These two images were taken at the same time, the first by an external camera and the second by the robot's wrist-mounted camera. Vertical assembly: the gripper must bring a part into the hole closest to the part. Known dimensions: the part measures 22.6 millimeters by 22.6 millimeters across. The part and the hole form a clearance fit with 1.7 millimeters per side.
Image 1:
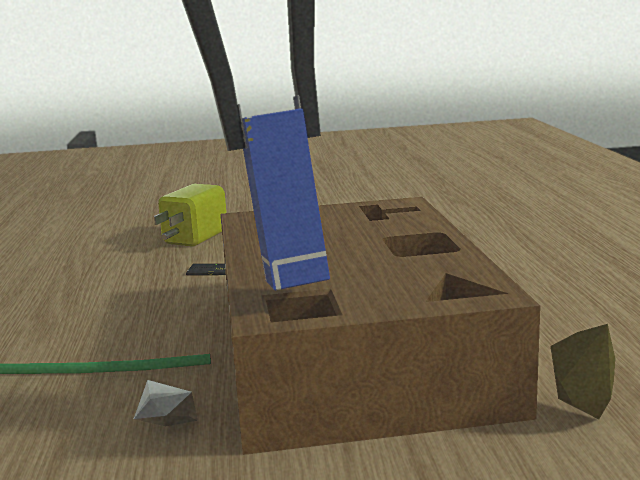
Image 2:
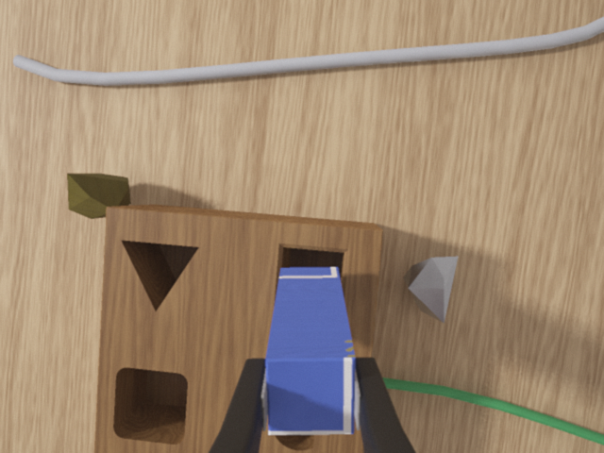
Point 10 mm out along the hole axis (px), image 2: (309, 285)
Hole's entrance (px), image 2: (310, 280)
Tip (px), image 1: (297, 281)

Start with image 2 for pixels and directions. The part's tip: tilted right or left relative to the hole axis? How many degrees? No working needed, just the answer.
Left, 4°

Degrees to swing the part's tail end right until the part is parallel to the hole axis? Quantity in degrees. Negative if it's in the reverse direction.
-4
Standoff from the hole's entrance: 9 mm

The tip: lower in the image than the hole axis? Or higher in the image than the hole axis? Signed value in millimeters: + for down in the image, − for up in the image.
3

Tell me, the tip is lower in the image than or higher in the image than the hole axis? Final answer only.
Lower
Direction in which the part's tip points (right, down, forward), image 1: [0.16, 0.98, 0.14]
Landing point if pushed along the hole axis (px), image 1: (298, 301)
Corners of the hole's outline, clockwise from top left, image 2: (282, 247), (344, 253), (339, 314), (278, 308)
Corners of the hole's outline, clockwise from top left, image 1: (265, 296), (327, 290), (337, 313), (270, 320)
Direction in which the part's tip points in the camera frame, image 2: [0.00, -0.25, 0.97]
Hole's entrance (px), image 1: (300, 304)
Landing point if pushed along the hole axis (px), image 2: (311, 288)
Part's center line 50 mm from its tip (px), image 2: (310, 361)

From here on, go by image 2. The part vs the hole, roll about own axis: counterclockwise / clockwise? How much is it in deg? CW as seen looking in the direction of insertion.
Counterclockwise, 5°

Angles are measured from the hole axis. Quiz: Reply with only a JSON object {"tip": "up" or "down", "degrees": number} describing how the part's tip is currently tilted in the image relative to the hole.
{"tip": "up", "degrees": 11}

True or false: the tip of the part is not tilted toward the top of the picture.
False
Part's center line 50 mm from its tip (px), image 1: (276, 158)
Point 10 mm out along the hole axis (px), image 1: (298, 281)
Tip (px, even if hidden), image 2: (309, 293)

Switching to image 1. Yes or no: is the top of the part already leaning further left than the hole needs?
yes

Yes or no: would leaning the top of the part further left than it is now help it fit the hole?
no
